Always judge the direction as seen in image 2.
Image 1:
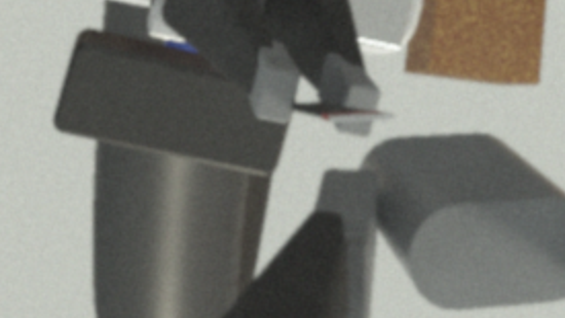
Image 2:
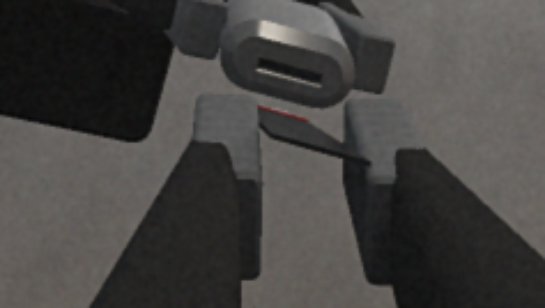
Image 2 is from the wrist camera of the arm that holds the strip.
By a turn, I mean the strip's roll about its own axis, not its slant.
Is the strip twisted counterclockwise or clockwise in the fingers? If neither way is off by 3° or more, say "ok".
clockwise
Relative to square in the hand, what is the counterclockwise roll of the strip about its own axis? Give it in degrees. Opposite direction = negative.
-13.6
